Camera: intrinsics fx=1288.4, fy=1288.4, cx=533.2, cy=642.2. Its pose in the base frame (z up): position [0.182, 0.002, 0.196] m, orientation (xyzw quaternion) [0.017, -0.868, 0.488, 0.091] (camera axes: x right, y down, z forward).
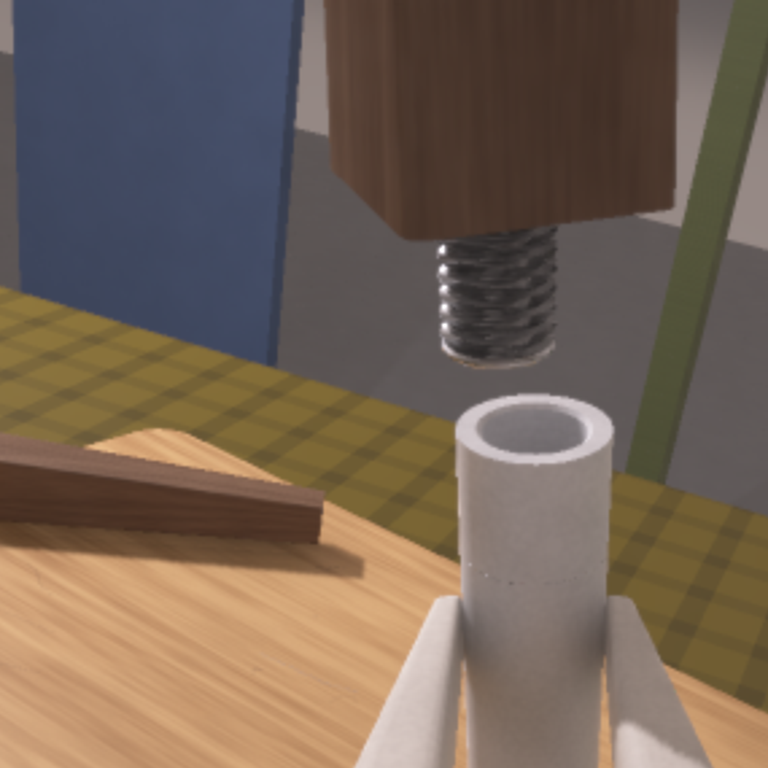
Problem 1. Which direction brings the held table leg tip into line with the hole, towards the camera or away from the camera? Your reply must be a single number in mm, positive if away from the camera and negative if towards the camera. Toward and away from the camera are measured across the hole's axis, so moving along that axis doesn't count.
21.8

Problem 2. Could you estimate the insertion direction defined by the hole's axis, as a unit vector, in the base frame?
[-0.18, -0.06, -0.98]

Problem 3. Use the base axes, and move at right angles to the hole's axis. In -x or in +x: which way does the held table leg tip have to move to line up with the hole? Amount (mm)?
-x, 4.1 mm

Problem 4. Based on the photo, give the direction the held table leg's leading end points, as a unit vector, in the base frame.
[-0.18, -0.06, -0.98]

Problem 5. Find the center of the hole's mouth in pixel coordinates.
[534, 427]

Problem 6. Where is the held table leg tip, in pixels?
[498, 347]

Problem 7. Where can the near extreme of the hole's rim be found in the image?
[535, 452]

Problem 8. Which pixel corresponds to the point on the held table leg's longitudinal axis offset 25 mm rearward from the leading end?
[494, 24]

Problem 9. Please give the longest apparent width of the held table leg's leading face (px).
113 px

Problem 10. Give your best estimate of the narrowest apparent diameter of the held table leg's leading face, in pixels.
44 px

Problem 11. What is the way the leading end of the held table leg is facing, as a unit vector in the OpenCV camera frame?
[0.00, 0.82, 0.58]

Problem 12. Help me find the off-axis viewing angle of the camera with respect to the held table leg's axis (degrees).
68°

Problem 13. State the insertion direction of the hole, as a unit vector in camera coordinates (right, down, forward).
[0.00, 0.82, 0.58]

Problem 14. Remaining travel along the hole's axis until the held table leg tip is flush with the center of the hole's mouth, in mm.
17.9 mm

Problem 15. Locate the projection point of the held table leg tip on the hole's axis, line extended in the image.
[535, 261]

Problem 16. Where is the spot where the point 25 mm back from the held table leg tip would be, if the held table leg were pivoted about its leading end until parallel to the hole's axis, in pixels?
[494, 24]

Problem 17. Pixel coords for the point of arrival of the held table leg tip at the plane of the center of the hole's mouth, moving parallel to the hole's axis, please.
[500, 531]
